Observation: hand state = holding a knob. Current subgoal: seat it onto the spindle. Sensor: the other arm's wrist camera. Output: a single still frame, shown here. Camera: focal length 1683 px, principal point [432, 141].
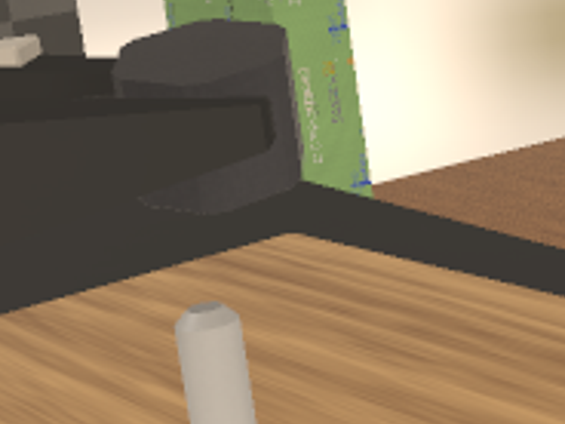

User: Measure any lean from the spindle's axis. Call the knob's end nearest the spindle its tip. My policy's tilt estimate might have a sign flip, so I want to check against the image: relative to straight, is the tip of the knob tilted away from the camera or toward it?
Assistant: The tip is tilted away from the camera.

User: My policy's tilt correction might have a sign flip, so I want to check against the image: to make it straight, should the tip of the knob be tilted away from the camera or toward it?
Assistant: The tip should be tilted toward the camera.

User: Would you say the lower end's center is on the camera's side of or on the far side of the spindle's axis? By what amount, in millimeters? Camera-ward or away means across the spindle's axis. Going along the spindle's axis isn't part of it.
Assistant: 1.9 mm to the far side

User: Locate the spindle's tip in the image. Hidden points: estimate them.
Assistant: [204, 307]

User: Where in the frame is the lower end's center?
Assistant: [221, 175]

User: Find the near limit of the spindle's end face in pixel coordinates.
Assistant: [205, 312]

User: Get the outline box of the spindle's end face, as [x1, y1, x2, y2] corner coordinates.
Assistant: [186, 301, 222, 312]

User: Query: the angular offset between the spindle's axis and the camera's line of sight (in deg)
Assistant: 75

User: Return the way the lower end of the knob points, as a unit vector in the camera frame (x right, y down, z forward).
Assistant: [0.10, 0.91, 0.40]

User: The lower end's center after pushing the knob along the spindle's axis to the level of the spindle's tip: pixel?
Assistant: [240, 297]
